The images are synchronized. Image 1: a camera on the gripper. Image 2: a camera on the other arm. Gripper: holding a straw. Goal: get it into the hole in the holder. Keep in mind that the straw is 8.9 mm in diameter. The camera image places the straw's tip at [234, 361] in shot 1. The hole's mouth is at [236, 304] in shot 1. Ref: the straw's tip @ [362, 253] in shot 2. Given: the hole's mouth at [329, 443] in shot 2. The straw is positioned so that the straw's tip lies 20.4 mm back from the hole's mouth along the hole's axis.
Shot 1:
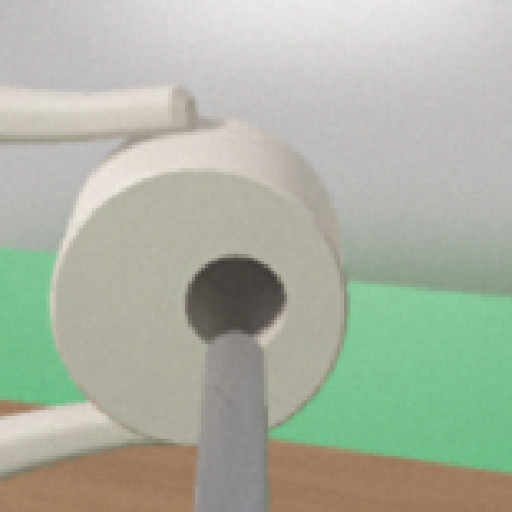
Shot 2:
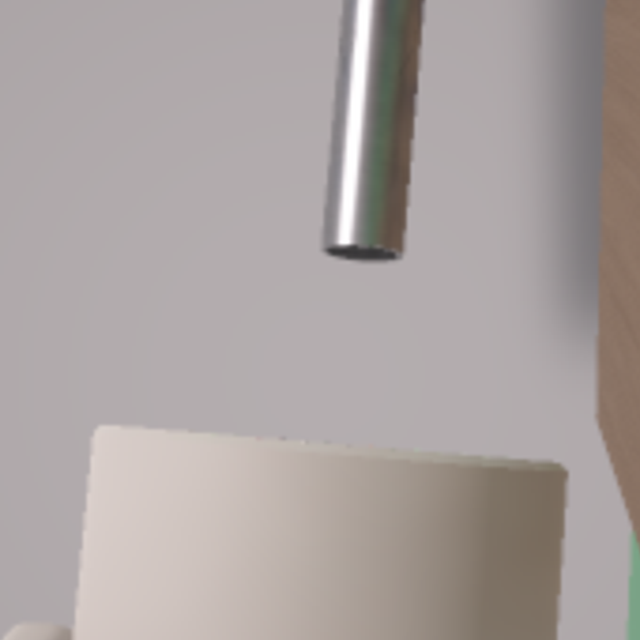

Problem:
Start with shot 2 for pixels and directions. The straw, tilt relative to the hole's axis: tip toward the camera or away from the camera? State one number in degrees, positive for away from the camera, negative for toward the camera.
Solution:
0
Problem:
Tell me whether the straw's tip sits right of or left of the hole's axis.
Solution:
right
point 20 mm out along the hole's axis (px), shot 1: [234, 348]
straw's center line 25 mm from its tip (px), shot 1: [233, 426]
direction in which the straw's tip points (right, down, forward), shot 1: [-0.01, -0.28, 0.96]
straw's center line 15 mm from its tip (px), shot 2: [373, 116]
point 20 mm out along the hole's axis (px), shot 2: [344, 256]
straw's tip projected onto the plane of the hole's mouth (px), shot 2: [346, 444]
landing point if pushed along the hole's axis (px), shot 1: [236, 315]
